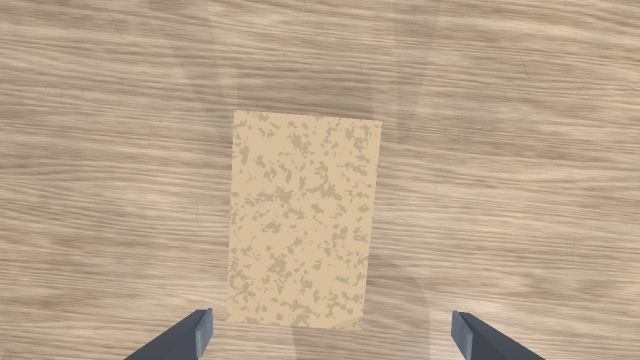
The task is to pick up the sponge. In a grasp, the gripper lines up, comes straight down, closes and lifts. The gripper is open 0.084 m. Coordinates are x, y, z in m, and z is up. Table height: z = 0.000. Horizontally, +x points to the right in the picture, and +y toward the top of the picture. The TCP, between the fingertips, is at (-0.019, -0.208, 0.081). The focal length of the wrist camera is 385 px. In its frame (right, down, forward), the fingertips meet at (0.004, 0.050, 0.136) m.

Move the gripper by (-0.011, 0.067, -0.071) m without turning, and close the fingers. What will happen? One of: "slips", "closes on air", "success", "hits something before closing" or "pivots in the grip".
success

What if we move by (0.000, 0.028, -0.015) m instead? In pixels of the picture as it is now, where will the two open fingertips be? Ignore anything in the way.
(220, 230) and (442, 233)

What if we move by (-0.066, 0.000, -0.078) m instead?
(132, 246) and (285, 248)
